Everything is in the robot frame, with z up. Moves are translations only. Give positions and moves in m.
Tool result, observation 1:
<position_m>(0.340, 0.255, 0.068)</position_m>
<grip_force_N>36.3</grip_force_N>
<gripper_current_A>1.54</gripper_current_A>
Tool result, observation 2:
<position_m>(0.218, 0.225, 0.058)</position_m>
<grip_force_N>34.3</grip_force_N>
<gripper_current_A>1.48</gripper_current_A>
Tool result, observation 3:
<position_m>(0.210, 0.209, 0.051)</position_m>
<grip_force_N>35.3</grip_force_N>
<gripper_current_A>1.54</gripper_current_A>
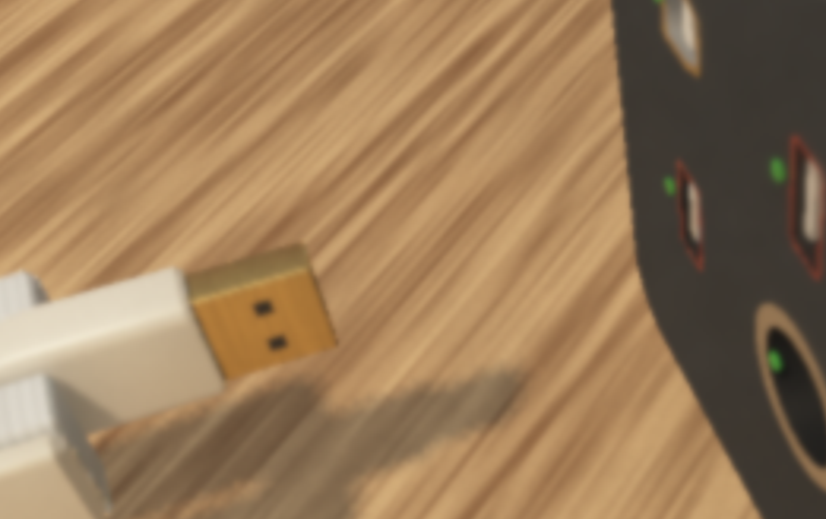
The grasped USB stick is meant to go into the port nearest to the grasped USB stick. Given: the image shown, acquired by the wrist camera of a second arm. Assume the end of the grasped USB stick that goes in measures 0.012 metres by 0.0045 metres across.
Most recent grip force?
35.3 N
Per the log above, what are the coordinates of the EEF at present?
(0.210, 0.209, 0.051)
